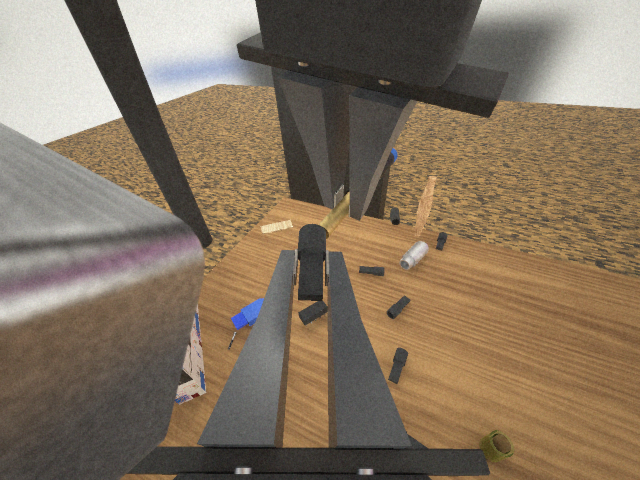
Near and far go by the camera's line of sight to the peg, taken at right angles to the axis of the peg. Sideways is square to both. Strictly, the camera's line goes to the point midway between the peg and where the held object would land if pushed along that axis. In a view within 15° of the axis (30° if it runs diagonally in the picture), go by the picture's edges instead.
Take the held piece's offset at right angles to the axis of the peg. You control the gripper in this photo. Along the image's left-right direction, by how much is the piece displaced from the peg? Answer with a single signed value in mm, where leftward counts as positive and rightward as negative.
+4.0 mm

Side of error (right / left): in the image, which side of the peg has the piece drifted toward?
Left

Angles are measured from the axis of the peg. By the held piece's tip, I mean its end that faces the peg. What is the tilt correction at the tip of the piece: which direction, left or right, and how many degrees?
Right, 28°

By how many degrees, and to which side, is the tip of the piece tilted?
28° to the left

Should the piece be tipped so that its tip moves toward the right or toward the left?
Its tip should move toward the right.
